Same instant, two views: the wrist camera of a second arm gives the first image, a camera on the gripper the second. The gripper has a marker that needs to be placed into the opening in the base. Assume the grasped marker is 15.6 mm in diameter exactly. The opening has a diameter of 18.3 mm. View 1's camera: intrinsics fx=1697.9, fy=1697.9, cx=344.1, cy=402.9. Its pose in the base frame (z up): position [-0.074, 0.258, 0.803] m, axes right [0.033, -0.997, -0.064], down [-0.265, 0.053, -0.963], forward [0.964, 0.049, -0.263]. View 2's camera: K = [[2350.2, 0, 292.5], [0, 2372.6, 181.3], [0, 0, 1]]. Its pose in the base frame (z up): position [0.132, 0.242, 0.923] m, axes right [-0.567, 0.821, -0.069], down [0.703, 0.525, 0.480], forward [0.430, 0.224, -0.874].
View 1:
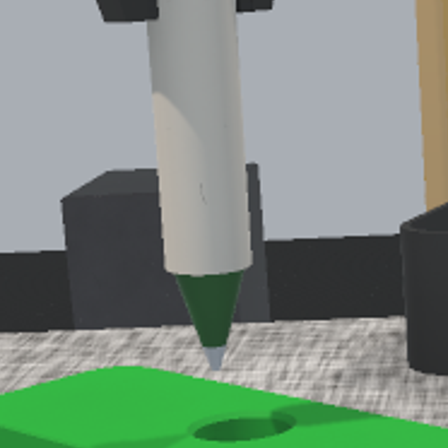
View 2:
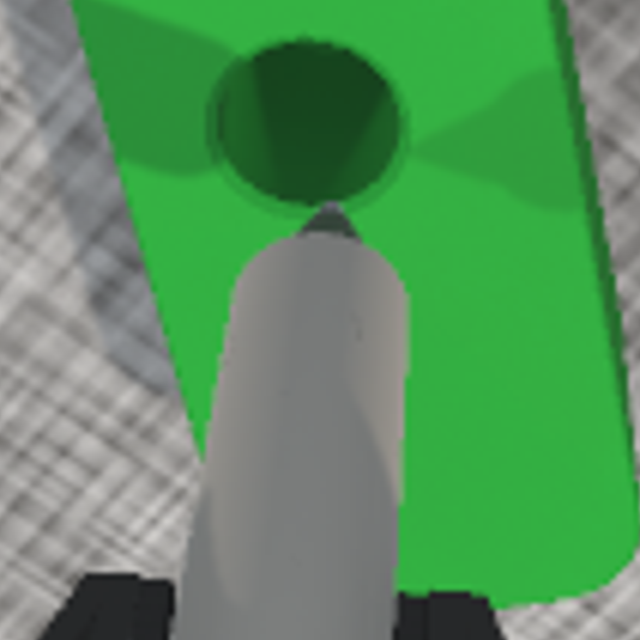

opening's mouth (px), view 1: [241, 425]
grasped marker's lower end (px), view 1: [216, 370]
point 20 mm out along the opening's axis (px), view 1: [233, 320]
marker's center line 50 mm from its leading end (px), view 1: [197, 96]
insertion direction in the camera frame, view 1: [0.06, 0.96, 0.26]
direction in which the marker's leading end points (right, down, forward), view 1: [0.04, 0.95, 0.29]
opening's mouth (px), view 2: [307, 130]
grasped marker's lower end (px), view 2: [331, 208]
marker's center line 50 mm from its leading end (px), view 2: [297, 511]
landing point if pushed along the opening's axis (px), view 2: [337, 154]
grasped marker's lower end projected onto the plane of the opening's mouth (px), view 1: [220, 425]
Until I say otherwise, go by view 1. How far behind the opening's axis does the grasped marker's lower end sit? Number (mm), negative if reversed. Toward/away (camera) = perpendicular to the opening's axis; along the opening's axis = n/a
0.9
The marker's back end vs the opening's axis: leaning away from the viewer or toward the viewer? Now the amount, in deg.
toward, 1.9 degrees
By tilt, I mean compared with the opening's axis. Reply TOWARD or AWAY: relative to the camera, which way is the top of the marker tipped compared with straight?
TOWARD
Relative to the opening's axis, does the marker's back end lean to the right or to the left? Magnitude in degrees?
right, 1.0 degrees
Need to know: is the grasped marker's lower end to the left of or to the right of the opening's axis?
left
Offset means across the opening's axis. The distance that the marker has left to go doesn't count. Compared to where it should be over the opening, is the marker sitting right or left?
left
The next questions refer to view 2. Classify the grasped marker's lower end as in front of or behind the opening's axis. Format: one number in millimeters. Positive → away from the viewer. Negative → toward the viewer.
2.3
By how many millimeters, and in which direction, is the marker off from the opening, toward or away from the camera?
2.3 mm away from the camera
